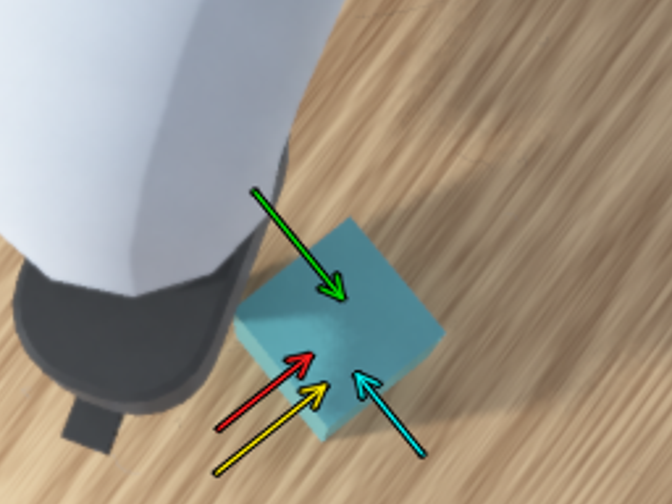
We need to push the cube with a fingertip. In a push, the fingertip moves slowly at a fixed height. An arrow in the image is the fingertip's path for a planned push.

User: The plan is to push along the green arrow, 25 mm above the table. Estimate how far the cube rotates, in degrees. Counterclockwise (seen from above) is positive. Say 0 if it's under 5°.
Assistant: -10
